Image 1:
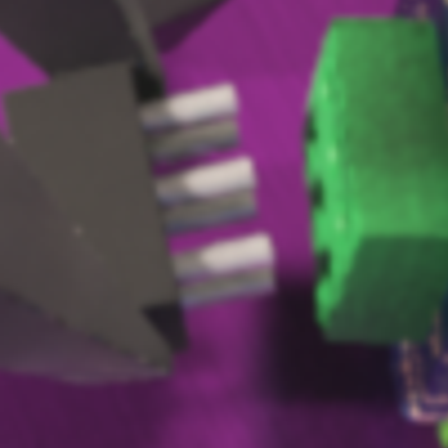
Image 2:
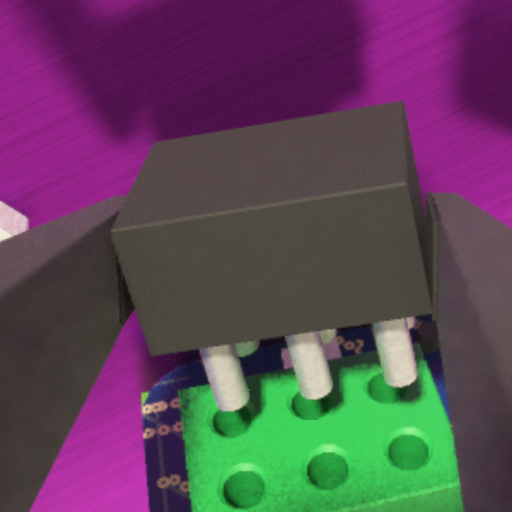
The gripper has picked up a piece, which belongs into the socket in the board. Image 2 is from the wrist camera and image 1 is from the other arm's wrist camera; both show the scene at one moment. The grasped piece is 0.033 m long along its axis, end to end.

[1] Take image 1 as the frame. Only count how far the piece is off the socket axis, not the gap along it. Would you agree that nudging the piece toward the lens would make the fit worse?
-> No
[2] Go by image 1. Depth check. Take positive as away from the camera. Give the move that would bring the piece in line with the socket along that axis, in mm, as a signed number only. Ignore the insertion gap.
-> -5
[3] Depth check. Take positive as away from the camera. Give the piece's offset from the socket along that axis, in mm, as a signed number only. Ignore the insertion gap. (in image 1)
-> +5
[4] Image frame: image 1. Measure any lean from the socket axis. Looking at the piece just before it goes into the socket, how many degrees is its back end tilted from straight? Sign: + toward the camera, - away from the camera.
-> -6°
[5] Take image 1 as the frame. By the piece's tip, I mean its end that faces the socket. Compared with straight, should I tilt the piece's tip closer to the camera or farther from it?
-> Farther from the camera.
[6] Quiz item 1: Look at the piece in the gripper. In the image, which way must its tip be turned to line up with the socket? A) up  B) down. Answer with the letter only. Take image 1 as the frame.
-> B
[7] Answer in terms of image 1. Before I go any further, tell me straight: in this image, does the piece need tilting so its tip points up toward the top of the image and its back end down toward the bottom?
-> No
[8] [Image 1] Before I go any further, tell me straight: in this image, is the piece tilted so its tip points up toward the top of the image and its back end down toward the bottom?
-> Yes
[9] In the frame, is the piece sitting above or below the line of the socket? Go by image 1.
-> Below
